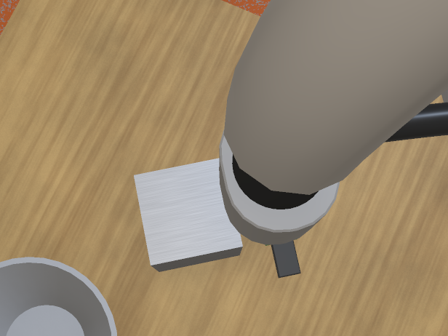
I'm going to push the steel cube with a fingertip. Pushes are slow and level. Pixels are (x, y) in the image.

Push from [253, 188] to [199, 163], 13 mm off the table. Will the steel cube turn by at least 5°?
Yes.
